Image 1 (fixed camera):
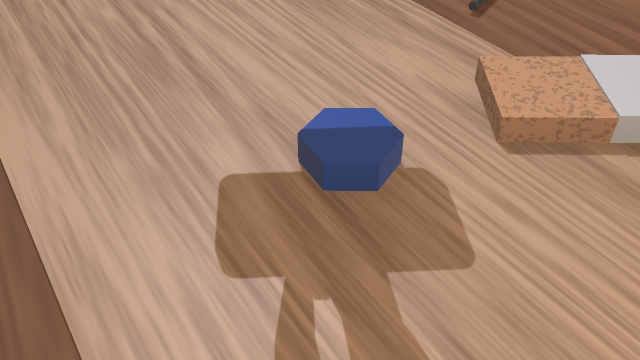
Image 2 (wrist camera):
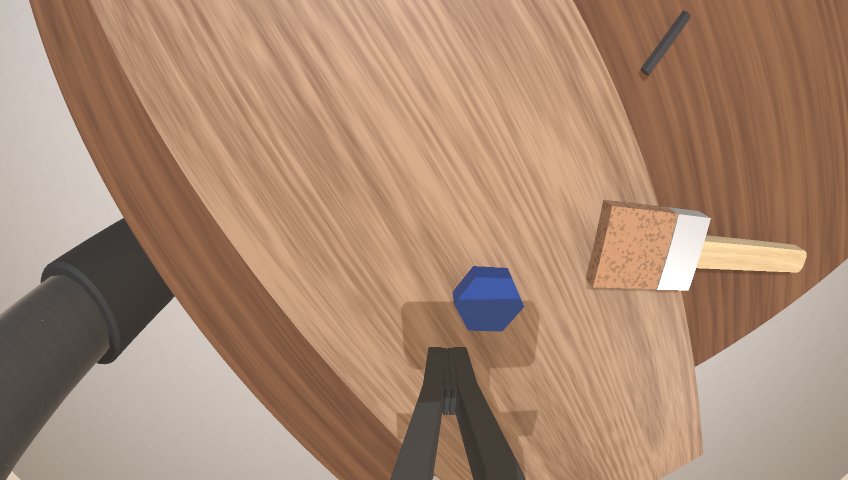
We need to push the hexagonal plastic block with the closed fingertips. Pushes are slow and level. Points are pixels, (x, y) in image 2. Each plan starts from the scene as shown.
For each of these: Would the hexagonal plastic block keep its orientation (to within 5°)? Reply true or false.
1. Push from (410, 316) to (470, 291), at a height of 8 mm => false
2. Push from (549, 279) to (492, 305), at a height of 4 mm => false
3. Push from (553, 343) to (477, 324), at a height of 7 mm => false
